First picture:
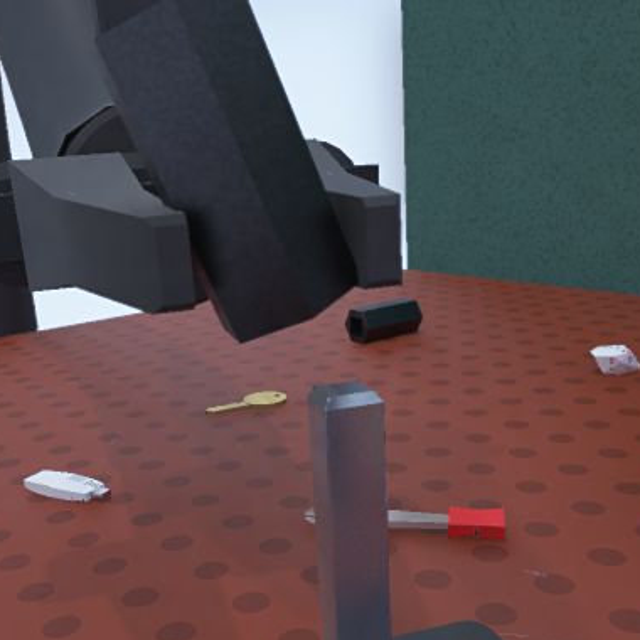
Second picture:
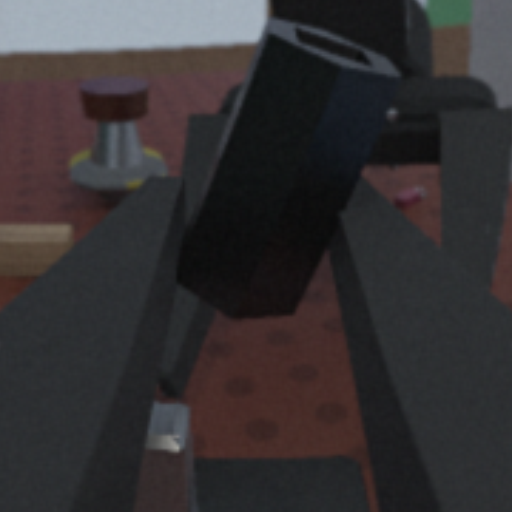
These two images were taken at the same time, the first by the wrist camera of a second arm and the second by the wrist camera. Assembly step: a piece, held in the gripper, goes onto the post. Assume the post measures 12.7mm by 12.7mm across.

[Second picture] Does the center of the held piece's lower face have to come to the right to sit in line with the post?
no
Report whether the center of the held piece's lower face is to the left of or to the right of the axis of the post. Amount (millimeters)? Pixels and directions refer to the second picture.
right, 16 mm
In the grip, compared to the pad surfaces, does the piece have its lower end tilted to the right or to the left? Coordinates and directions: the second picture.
left
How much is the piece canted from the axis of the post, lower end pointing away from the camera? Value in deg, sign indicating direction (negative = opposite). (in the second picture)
+4
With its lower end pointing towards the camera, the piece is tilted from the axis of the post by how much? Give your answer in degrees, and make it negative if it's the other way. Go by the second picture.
-4
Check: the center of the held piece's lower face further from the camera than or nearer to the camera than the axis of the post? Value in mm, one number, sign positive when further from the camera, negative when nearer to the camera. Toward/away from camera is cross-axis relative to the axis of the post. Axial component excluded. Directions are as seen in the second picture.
+16
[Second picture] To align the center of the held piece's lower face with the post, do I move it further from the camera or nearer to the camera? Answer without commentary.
nearer
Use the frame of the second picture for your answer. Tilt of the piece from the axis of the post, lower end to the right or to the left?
left
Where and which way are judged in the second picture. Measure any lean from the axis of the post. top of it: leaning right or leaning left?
right
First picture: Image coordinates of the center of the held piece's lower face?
[291, 307]
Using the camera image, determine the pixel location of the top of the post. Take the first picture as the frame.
[344, 388]
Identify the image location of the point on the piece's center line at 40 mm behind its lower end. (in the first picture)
[186, 73]
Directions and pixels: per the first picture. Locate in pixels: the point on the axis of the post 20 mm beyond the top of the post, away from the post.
[339, 290]
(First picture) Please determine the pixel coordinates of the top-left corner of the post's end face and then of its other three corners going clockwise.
[311, 385], [359, 378], [378, 391], [327, 399]
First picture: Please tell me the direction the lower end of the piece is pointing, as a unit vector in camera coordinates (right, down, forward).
[0.40, 0.85, 0.34]
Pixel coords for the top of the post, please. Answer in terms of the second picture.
[150, 417]
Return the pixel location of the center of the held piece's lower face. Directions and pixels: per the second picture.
[234, 280]
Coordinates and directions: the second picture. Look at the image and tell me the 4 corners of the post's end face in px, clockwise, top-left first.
[126, 397], [182, 401], [177, 439], [116, 434]
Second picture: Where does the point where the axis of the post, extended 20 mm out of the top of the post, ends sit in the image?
[142, 335]
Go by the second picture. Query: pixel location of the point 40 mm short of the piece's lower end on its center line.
[313, 93]
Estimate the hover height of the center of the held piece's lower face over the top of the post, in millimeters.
21 mm
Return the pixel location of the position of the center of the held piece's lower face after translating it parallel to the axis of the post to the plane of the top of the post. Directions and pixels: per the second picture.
[235, 364]
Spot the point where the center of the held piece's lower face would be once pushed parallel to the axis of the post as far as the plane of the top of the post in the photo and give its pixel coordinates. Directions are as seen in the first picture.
[299, 424]
